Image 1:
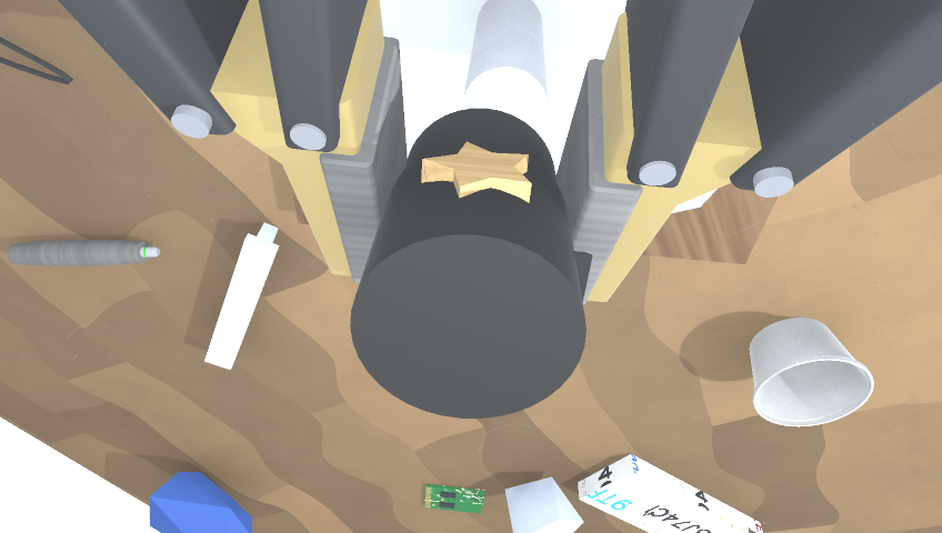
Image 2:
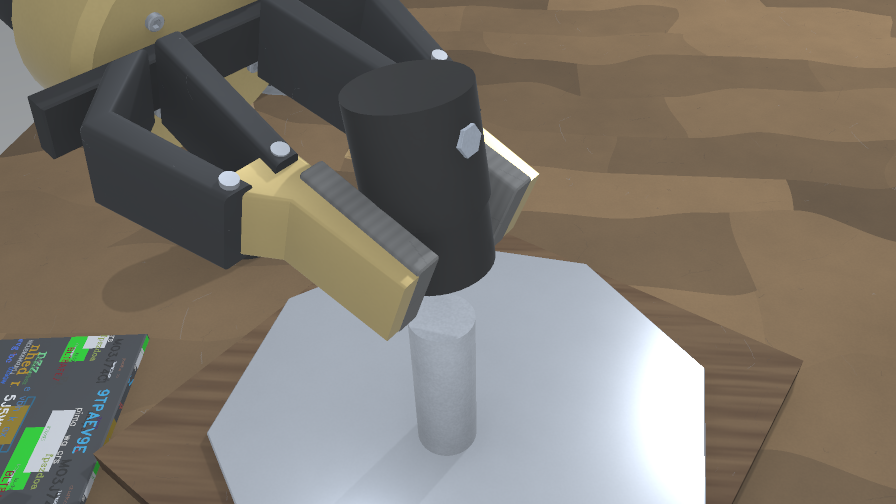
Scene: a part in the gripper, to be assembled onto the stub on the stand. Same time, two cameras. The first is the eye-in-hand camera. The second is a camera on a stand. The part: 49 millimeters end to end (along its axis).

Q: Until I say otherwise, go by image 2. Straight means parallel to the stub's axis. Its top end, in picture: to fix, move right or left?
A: right

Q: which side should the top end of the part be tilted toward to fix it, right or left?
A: right

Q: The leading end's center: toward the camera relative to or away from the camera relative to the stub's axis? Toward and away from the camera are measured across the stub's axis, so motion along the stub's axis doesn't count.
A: Toward

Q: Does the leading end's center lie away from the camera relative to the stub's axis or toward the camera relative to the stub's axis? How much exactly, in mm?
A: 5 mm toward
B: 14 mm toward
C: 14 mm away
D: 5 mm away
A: A

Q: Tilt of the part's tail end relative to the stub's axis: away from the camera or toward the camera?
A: Away
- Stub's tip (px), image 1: (505, 108)
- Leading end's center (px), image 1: (479, 180)
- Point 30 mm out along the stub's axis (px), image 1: (501, 177)
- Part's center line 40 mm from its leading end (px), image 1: (470, 295)
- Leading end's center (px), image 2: (438, 260)
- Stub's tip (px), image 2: (441, 316)
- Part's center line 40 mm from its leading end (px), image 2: (413, 122)
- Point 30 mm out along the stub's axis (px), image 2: (437, 237)
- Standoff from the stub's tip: 27 mm
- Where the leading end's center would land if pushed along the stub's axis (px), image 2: (441, 330)
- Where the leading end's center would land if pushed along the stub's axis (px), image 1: (486, 119)

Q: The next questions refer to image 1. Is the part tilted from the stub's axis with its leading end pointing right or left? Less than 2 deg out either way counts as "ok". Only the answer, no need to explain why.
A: ok

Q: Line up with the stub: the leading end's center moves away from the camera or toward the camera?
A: Toward

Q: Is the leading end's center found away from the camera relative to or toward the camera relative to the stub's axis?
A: Away
